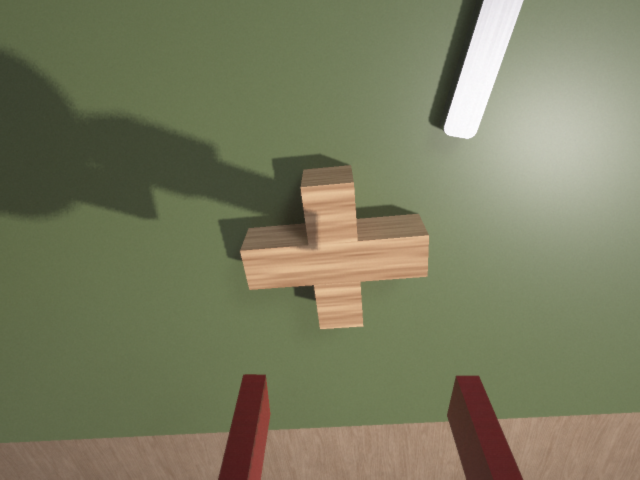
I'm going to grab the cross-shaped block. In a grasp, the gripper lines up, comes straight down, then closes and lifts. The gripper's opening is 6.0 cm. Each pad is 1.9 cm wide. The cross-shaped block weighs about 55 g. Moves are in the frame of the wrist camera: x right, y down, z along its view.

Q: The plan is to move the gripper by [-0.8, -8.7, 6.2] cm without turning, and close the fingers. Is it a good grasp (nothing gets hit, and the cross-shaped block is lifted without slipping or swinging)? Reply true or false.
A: true
